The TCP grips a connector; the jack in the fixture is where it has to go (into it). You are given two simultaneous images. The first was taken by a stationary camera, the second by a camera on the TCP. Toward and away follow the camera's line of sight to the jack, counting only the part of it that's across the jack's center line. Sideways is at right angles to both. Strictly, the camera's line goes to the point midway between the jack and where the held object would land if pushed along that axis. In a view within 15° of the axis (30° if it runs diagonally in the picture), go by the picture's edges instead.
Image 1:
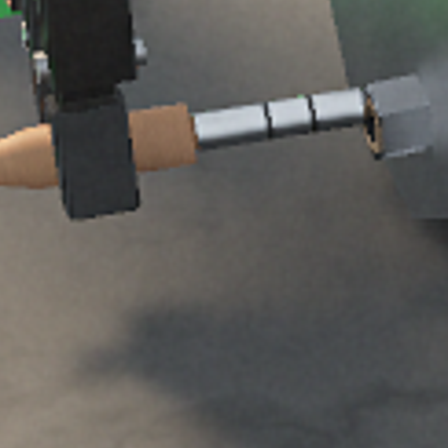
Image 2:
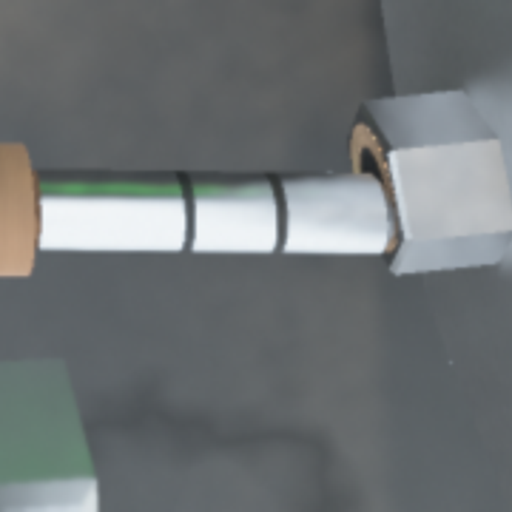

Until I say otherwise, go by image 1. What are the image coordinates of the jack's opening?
[370, 123]

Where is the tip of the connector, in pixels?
[365, 105]

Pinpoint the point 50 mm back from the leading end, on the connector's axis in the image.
[71, 152]

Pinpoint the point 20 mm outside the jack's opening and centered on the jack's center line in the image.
[258, 147]

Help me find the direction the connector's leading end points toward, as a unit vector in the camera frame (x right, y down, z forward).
[0.97, -0.18, 0.15]

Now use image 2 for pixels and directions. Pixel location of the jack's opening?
[374, 187]

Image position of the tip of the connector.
[383, 213]

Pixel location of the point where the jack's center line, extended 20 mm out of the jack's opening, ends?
[139, 212]

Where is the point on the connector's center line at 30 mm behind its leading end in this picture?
[24, 208]

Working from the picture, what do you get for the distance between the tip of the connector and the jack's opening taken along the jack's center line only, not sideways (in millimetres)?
0.5 mm

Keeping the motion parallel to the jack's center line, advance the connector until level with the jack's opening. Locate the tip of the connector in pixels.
[389, 212]

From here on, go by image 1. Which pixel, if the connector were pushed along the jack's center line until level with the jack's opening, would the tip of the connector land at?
[368, 104]

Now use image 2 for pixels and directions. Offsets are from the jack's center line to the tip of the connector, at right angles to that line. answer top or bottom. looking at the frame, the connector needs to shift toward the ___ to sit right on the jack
top

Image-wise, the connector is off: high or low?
Low

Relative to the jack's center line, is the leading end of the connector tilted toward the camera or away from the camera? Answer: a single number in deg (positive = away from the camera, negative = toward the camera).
5

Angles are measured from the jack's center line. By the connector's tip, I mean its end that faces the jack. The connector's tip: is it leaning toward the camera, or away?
away

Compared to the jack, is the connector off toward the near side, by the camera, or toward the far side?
Toward the near side, 2.6 mm.

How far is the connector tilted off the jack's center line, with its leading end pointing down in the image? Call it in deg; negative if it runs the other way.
6

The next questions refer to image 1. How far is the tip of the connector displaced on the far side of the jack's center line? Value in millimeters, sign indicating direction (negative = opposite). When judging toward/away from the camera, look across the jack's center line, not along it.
-1.3

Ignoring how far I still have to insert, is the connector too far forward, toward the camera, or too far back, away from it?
It's too far forward.

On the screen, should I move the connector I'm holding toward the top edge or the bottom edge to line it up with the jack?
bottom
